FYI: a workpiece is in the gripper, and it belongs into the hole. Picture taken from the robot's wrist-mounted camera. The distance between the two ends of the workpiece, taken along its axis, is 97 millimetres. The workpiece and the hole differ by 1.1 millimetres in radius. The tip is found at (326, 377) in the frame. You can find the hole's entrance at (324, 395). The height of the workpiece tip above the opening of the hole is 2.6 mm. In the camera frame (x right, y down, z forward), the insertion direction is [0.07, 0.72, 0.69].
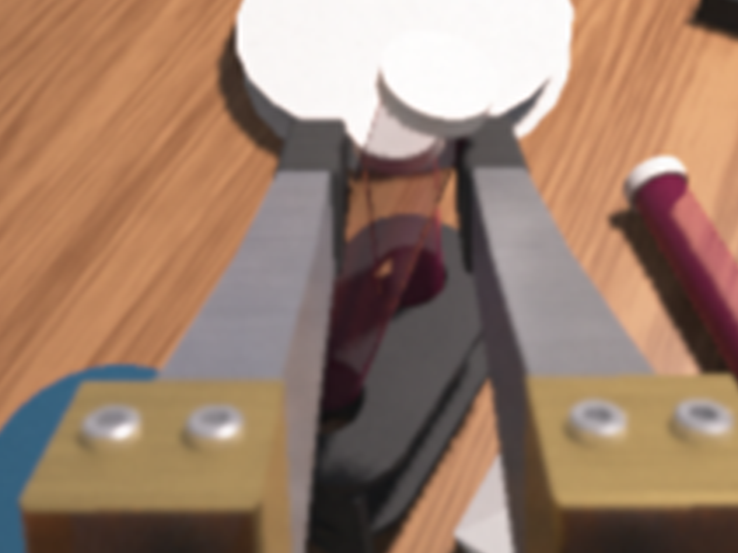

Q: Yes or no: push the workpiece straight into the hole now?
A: No. Swing the workpiece's back end 16° left and 4° to the far side, pivoting on its tip. Shift the workpiece 1.2 mm left and 2.8 mm to the near side. Then guide it straight in.
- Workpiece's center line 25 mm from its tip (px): (349, 316)
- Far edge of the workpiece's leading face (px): (321, 348)
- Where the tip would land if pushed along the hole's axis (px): (327, 383)
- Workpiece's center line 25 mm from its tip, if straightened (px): (314, 314)
